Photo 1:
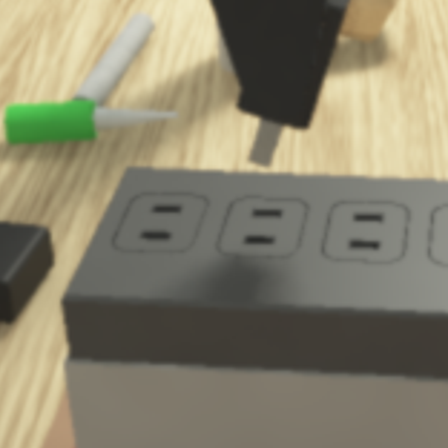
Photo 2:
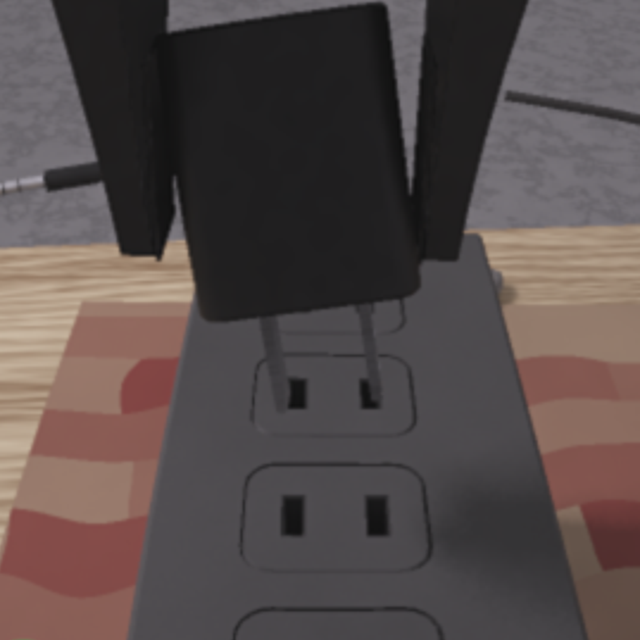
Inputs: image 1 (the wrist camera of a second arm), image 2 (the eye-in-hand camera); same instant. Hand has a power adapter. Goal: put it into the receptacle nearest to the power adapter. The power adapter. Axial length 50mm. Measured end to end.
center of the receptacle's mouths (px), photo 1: (263, 226)
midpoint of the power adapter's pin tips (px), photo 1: (262, 155)
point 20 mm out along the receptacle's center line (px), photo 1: (259, 165)
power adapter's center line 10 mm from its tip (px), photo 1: (272, 122)
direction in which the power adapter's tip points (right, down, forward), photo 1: [-0.30, 0.91, 0.30]
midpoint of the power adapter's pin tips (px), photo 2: (330, 398)
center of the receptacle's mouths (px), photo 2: (335, 515)
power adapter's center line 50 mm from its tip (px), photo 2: (273, 20)
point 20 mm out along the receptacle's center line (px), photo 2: (336, 416)
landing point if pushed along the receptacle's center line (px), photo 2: (329, 512)
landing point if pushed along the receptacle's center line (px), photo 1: (266, 224)

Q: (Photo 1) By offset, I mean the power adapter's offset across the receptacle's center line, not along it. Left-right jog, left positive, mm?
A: 1 mm

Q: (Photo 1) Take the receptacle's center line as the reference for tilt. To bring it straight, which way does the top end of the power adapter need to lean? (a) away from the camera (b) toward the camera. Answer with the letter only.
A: b

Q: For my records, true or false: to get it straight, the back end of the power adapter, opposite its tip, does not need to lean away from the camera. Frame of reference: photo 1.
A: True

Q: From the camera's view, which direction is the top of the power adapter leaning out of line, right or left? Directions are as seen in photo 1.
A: Right

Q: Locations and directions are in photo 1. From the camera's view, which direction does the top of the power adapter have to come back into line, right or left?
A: Left

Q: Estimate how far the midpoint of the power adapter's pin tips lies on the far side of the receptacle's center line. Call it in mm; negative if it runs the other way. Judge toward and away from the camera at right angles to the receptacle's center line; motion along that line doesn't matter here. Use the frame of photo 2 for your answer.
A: 1
